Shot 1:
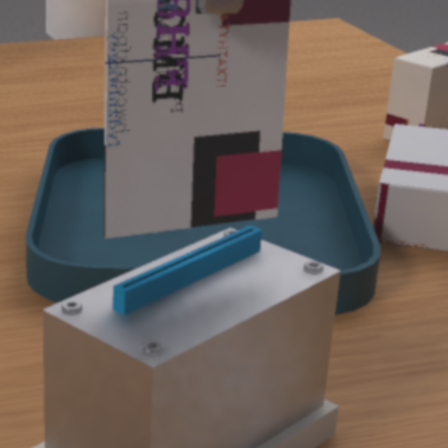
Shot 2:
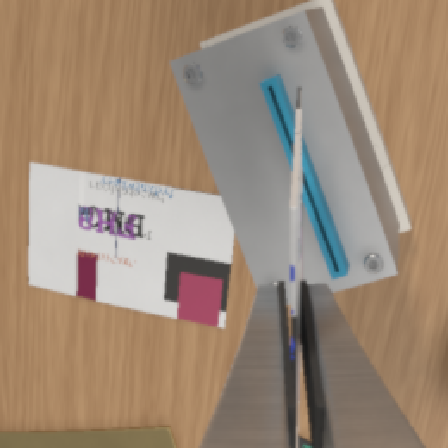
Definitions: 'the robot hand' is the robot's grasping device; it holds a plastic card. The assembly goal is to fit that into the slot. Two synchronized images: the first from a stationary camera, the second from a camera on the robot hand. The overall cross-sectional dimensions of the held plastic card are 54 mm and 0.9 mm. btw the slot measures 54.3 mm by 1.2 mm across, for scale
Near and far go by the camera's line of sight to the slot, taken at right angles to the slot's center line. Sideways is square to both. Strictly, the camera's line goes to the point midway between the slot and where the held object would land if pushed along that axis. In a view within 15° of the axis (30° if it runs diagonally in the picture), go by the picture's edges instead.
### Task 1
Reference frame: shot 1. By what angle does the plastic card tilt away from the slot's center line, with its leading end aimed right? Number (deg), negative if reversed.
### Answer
1
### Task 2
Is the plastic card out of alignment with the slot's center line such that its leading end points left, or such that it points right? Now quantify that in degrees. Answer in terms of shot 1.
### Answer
1 deg right
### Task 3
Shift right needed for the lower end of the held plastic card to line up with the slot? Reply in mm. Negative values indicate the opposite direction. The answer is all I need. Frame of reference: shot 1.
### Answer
0.0
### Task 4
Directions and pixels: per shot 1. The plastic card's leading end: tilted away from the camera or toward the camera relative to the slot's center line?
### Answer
toward
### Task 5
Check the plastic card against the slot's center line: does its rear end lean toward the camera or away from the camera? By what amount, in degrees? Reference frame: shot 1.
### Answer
8 deg away
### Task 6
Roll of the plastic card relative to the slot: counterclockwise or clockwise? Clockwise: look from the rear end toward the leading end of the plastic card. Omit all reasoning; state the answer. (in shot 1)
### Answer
clockwise
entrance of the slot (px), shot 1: (191, 256)
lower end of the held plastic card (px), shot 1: (192, 227)
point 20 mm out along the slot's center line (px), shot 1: (195, 190)
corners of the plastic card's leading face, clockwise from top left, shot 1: (108, 237), (271, 216), (273, 217), (109, 238)
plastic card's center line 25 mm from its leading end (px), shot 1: (196, 137)
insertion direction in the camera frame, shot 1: [0.01, 0.88, 0.47]
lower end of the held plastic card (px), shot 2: (300, 190)
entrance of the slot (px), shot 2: (304, 181)
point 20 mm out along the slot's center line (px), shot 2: (293, 203)
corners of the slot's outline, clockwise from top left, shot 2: (268, 90), (273, 89), (338, 268), (334, 269)
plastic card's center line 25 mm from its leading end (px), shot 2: (299, 227)
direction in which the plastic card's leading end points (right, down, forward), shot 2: [0.08, -0.24, 0.97]
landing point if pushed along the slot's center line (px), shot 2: (305, 181)
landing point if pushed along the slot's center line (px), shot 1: (191, 256)
